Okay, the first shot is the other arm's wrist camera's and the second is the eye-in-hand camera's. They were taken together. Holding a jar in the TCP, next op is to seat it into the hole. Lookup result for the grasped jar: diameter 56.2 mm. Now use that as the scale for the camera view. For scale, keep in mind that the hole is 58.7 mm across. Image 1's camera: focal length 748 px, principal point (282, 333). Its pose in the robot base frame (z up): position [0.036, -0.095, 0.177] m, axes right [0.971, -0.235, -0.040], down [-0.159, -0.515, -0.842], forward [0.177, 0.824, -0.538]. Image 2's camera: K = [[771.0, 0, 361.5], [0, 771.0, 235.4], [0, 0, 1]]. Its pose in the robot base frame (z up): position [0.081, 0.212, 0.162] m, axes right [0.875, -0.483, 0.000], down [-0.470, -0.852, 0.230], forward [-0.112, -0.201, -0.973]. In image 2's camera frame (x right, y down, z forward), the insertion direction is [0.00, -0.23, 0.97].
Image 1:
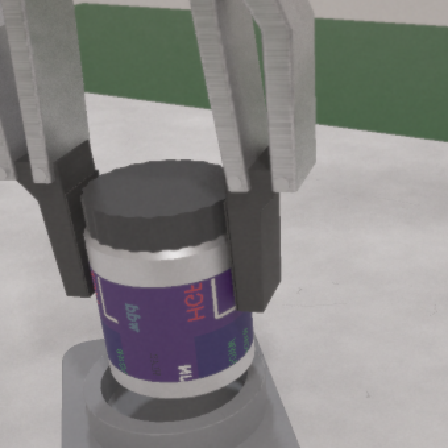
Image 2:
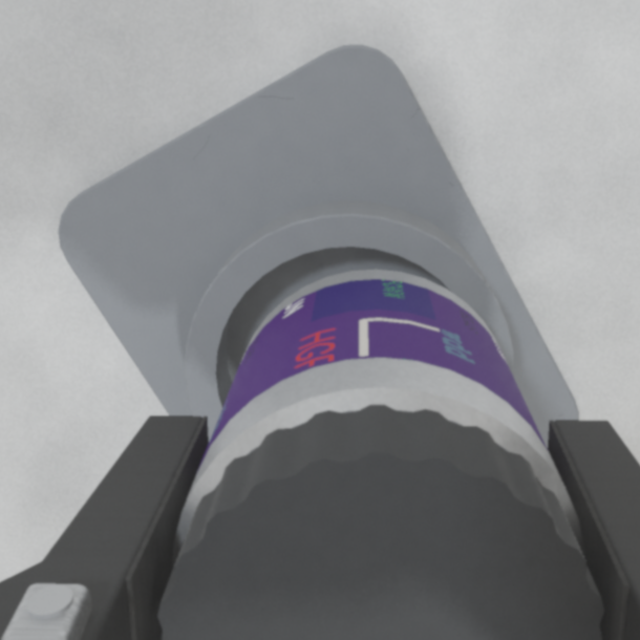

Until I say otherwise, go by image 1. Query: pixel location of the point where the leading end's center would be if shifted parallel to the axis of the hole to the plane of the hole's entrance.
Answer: (186, 377)
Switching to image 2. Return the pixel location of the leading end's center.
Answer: (372, 396)
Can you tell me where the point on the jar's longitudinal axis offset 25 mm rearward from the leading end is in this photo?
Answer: (374, 458)
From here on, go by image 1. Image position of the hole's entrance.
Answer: (174, 375)
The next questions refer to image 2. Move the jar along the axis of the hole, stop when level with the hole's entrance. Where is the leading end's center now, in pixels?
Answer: (372, 378)
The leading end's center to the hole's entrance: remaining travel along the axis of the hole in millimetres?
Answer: 9.3 mm
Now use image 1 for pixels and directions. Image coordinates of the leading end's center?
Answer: (183, 358)
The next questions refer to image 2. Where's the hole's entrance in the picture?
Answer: (349, 375)
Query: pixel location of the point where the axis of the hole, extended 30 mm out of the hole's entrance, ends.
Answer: (346, 443)
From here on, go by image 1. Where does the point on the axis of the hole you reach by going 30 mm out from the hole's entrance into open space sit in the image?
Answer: (165, 311)
